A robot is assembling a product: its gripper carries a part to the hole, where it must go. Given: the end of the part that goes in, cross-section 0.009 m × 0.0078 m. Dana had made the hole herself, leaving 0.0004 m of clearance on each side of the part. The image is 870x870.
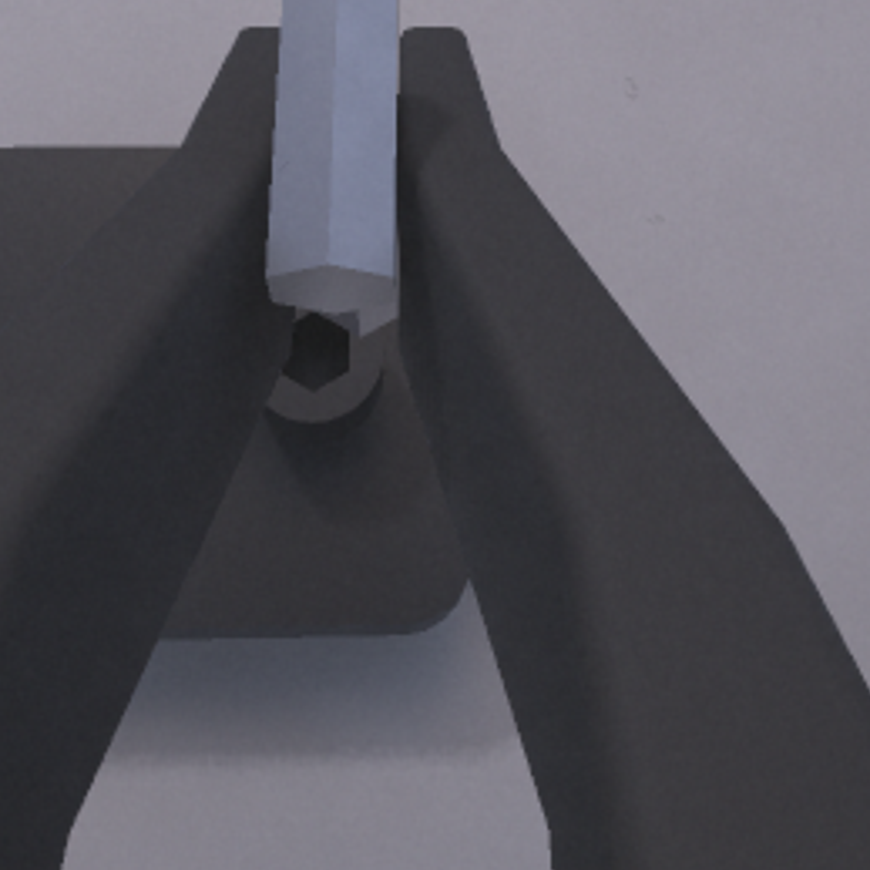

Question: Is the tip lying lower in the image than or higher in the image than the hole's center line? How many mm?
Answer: lower, 5 mm
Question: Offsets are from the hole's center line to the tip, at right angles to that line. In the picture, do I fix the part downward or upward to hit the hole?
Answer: Fix it upward in the picture.
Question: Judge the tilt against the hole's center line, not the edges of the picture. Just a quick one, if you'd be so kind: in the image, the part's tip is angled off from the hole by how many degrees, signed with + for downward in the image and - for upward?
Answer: +3°
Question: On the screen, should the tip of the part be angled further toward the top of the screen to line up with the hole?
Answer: Yes
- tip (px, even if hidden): (361, 292)
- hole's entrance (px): (314, 350)
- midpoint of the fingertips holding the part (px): (353, 130)
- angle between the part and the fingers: 55°
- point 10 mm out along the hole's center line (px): (310, 327)
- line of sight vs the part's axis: 20°
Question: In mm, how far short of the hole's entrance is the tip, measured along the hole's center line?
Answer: Hard to tell when looking along the axis: roughly 24 to 43 mm. A look from the side would settle it.
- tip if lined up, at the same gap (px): (298, 240)
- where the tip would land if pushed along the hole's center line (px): (365, 393)
